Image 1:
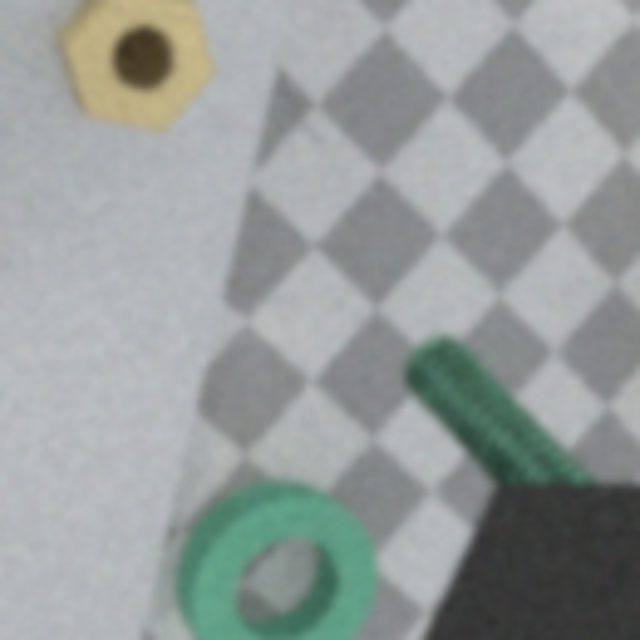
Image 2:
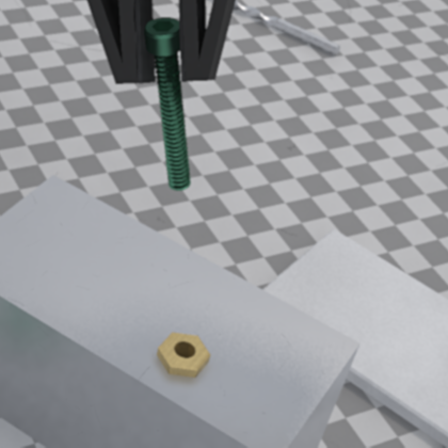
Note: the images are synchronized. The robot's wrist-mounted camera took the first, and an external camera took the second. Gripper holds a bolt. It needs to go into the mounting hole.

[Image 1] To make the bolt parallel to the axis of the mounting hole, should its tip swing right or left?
right
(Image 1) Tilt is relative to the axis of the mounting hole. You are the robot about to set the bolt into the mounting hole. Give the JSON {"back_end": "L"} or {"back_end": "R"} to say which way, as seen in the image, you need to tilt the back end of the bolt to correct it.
{"back_end": "L"}
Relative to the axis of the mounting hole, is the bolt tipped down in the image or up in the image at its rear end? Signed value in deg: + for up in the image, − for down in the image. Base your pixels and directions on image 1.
-14
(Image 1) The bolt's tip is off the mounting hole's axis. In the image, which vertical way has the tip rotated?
Up
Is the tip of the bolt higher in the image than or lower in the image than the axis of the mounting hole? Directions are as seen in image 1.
lower
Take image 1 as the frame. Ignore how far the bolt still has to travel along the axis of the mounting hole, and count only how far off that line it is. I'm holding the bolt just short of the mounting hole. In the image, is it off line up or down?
down
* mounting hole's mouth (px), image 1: (143, 58)
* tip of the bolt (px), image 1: (432, 364)
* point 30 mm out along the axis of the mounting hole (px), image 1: (338, 175)
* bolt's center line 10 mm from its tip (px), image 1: (529, 464)
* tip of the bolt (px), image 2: (179, 184)
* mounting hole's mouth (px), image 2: (184, 349)
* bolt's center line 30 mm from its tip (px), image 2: (164, 35)
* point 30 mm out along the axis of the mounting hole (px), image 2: (212, 238)
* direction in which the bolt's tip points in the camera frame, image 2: [0.10, 0.76, 0.64]
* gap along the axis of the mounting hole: 40.2 mm
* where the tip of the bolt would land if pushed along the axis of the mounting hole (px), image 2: (146, 339)
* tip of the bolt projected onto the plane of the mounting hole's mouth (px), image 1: (159, 173)
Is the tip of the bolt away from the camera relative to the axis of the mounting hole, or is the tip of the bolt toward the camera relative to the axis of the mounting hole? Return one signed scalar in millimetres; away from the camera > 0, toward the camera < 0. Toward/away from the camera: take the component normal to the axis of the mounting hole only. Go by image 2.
0.2
